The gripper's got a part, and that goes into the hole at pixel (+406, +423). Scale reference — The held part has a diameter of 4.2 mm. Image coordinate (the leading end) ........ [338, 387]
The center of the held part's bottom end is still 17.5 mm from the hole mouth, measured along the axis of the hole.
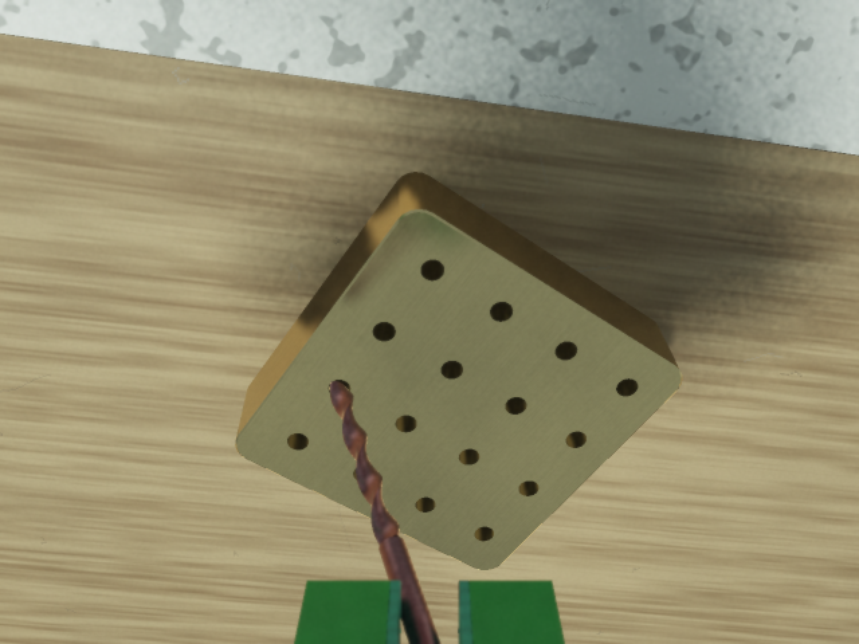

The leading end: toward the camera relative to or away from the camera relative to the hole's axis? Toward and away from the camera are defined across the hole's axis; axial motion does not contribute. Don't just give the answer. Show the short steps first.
Leading end at [338, 387], hole at [406, 423]
Gap along the axis ≈ 17.5 mm
Pushed straight in, it lands at [342, 336]
Its miss has a component of 86.6 px toward the camera
Scale that way ≈ 3.95 px/mm
Offset = 86.6 / 3.95 = 21.9 mm
So: Toward

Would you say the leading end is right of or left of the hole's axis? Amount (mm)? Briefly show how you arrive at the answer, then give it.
Leading end at [338, 387], hole at [406, 423]
Gap along the axis ≈ 17.5 mm
Pushed straight in, it lands at [342, 336]
Its miss has a component of 65.0 px left
Scale that way ≈ 4.83 px/mm
Offset = 65.0 / 4.83 = 13.5 mm
So: Left, 13.5 mm

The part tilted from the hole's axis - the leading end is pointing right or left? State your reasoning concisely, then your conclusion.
Leading end at [338, 387]
50 mm back along its center line: [414, 611]
If it were straight, that would be at [321, 601]
The difference has a component of 92.5 px right
At about 7.24 px/mm, that's 92.5 / 7.24 = 12.8 mm
Its back end leans asin(12.8 / 50) = 15° that way, so its leading end points left
So: Left

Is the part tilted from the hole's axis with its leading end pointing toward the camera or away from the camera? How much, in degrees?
Toward, 5 degrees

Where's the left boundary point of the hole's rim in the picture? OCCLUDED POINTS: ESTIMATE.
[395, 423]

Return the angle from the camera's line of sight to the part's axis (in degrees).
42 degrees

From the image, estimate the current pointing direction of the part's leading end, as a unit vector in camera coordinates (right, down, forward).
[-0.29, -0.58, 0.76]

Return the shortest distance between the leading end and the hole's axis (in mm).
25.7 mm
